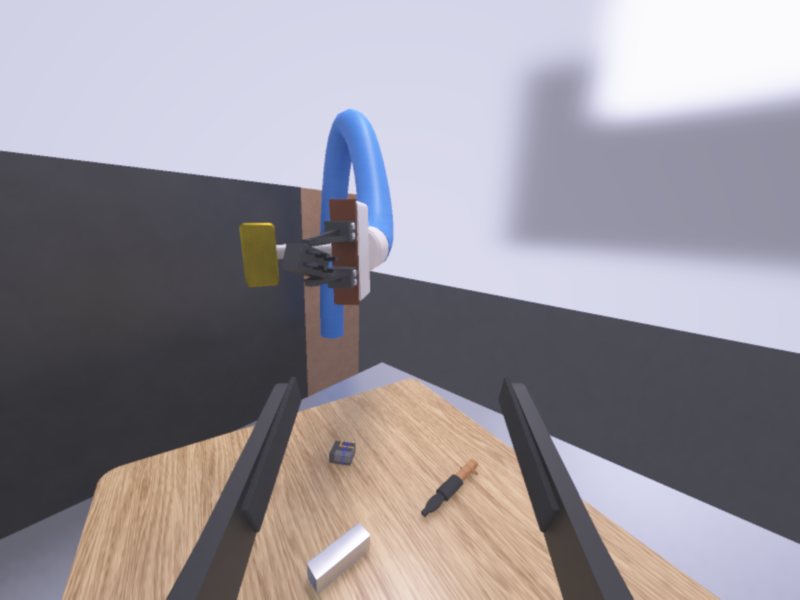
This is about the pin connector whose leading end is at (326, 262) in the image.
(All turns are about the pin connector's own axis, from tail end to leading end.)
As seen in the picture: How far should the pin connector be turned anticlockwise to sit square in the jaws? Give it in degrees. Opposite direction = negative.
+20
